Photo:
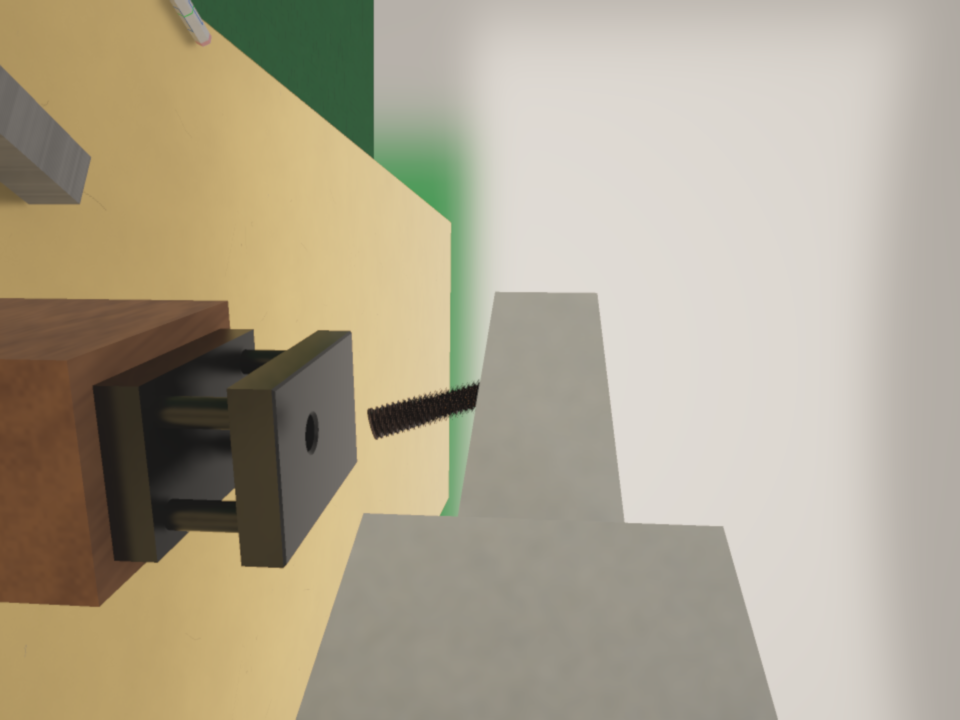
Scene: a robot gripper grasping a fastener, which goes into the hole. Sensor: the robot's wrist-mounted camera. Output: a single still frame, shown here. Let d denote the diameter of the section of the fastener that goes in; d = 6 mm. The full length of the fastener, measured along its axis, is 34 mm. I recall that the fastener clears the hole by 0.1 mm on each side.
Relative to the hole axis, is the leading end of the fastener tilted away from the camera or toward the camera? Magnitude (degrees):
Toward, 5°
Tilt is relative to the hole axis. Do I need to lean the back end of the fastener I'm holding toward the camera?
Yes.
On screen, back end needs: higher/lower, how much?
Lower, 17°
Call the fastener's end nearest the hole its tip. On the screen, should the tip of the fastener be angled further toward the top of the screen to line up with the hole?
Yes
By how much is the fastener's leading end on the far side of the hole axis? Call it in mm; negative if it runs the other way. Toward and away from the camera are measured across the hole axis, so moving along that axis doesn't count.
6.5
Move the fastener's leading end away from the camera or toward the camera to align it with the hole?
Toward
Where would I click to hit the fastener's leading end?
[371, 424]
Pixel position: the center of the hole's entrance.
[312, 433]
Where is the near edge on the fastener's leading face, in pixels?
[369, 423]
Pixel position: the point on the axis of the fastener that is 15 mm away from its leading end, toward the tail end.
[454, 401]
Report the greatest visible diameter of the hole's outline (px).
37 px
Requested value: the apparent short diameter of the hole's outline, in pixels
11 px
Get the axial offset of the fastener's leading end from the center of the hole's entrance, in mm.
8.5 mm
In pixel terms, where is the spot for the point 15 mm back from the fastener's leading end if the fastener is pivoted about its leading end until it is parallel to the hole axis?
[457, 426]
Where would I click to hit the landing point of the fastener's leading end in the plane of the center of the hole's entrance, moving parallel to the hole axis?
[323, 423]
